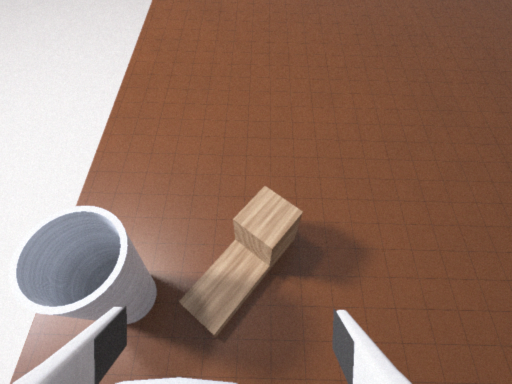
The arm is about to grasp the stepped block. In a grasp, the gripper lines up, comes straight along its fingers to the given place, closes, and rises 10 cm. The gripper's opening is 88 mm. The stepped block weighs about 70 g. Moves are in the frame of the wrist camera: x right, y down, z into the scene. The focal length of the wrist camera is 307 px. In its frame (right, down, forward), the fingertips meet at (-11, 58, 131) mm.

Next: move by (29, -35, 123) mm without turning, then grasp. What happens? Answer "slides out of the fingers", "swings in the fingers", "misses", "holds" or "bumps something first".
holds

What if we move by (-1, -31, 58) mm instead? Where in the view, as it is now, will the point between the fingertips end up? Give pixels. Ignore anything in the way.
(237, 235)

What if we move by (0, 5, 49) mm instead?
(237, 299)
